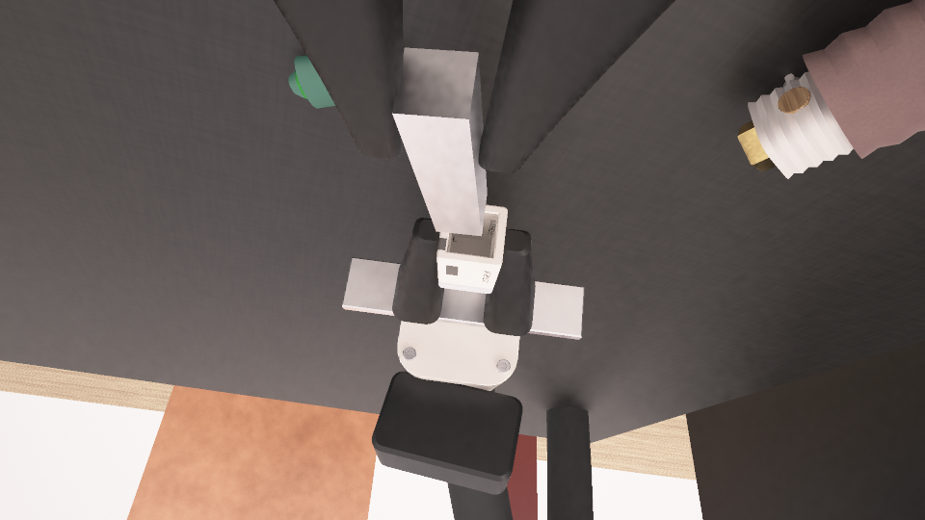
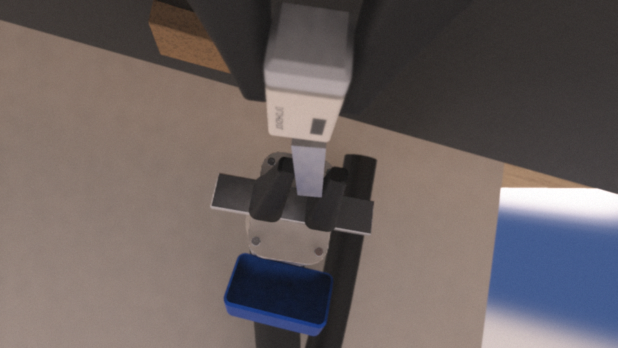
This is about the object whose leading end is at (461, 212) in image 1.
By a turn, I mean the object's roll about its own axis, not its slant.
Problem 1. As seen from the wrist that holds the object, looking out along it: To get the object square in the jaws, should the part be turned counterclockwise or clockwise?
counterclockwise
